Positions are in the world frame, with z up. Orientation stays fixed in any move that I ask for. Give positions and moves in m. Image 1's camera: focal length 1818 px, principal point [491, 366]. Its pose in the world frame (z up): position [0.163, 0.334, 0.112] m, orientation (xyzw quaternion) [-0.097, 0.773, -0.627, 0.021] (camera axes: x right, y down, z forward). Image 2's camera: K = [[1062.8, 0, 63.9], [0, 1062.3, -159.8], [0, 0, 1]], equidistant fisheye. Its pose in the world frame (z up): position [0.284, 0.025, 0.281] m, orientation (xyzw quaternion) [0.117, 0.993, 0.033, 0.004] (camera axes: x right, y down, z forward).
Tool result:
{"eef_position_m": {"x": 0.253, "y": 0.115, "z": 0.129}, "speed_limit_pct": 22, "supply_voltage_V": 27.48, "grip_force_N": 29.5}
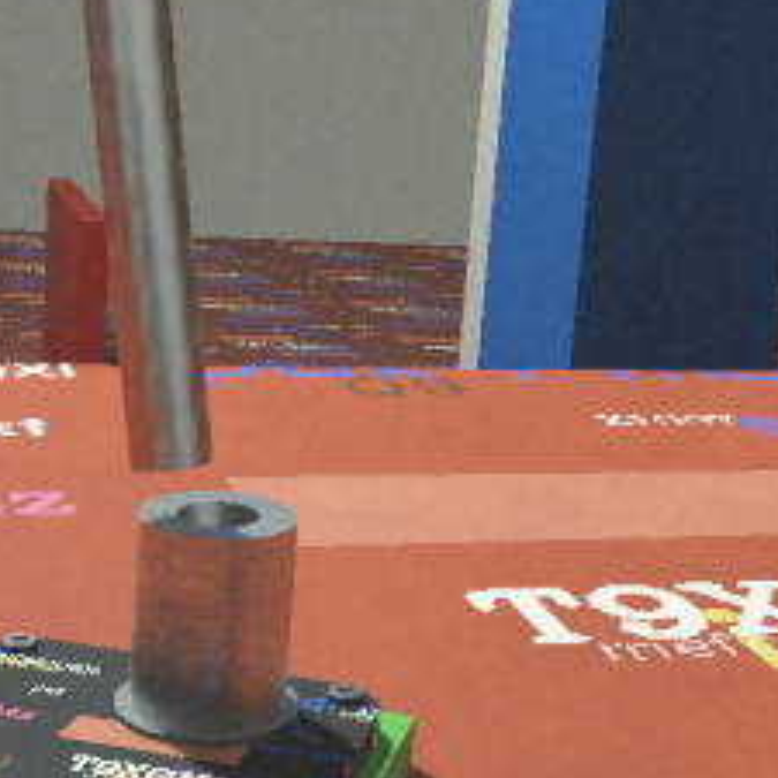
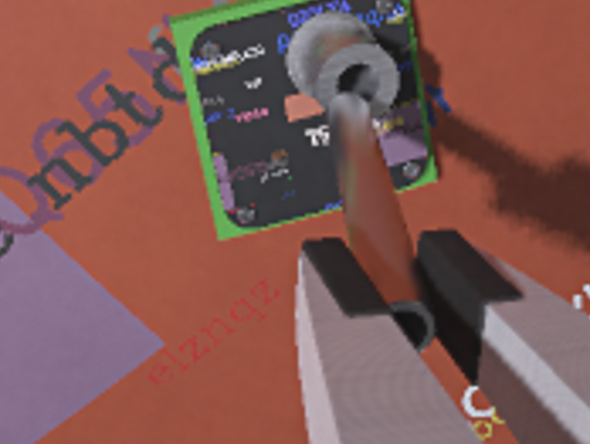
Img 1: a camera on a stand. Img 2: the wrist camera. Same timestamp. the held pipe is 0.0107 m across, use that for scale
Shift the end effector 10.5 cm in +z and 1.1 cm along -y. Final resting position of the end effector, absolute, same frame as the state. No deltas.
{"x": 0.253, "y": 0.104, "z": 0.234}
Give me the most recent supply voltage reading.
27.48 V
